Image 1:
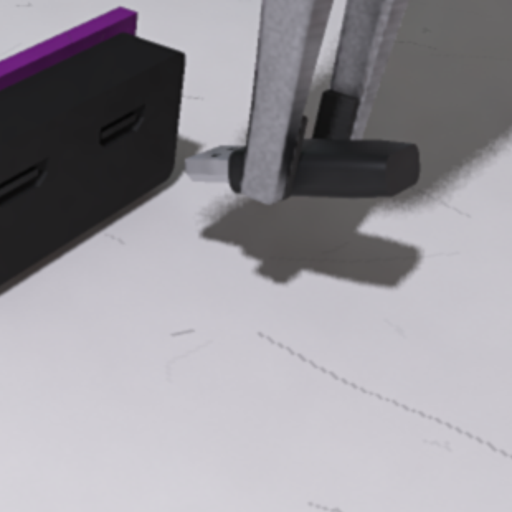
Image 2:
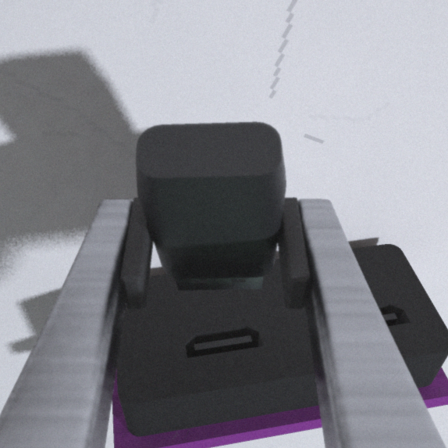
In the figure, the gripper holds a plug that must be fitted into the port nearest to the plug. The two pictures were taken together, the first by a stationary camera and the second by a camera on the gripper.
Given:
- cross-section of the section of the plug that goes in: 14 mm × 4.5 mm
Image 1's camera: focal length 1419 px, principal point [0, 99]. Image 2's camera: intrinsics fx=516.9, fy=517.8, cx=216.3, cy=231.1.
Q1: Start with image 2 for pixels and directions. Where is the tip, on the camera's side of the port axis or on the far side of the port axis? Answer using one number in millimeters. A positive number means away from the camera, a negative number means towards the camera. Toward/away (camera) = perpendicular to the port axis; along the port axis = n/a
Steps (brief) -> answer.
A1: Image 2: tip at [219, 277], port at [223, 340]
Image 1: tip at [203, 164], port at [122, 127]
Let g be the gap along the axis, d the offset away from image 2's camera, and s the offset to the right in image 2
s ≈ -0.7 mm
In image 2 it looks 10.4 mm out along the axis: 0.54 g + 0.84 d + 0.01 s = 10.4
In image 1 it looks 15.9 mm out along the axis: 0.87 g + 0.16 d - 0.46 s = 15.9
Solving: g = 17.7 mm, d = 1.0 mm
=> 1.0
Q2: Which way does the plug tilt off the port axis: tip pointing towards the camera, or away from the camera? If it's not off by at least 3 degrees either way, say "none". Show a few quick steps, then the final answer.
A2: If it were straight, the plug would be seen about 39° from end-on
It's seen about 22° from end-on
Its tail end leans 39 - 22 = 17° towards the camera, so its tip points away from the camera
=> Away
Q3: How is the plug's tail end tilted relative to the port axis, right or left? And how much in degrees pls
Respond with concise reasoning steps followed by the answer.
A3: Tip at [219, 277]
30 mm back along its center line: [211, 184]
If it were straight, that would be at [220, 129]
The difference has a component of 8.0 px left
At about 8.09 px/mm, that's 8.0 / 8.09 = 1.0 mm
Its tail end leans asin(1.0 / 30) = 2° that way, so its tip points right
=> 2 degrees left
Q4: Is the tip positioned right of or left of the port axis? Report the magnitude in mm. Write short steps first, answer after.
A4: Tip at [219, 277], port at [223, 340]
Gap along the axis ≈ 17.7 mm
Pushed straight in, it lands at [219, 335]
Its miss has a component of 3.5 px left
Scale that way ≈ 5.16 px/mm
Offset = 3.5 / 5.16 = 0.7 mm
=> 0.7 mm left
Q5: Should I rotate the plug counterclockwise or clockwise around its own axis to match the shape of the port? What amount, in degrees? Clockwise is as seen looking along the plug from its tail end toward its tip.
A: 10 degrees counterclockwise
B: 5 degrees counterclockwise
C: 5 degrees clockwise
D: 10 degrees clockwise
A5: A
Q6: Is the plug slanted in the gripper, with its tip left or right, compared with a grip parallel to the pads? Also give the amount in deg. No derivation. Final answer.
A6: 2 degrees right
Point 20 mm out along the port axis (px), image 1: [214, 163]
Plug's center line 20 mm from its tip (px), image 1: [307, 167]
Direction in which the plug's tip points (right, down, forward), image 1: [-0.80, 0.00, 0.59]
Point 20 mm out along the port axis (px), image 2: [224, 274]
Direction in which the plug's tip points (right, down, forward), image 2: [0.04, 0.45, 0.89]
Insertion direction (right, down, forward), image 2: [0.00, 0.70, 0.71]
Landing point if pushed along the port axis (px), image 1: [123, 132]
